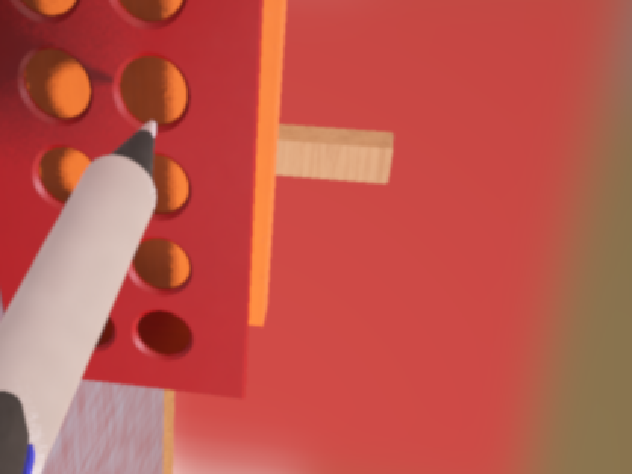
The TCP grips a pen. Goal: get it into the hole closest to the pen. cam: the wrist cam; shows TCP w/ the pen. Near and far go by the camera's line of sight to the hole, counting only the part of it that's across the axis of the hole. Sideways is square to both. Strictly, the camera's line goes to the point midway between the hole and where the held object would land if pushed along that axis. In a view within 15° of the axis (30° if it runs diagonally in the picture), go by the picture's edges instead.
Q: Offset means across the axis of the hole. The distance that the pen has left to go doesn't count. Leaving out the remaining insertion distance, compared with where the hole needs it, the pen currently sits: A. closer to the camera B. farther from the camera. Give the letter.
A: A
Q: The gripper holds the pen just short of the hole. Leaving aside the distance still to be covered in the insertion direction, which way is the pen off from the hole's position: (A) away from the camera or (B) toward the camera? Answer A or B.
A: B
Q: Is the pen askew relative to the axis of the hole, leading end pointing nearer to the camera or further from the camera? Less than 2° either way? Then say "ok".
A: ok
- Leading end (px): (152,123)
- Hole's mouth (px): (151,94)
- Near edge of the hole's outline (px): (166,63)
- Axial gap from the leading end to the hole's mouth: 11 mm
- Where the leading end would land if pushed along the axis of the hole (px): (166,94)
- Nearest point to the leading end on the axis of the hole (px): (136,123)
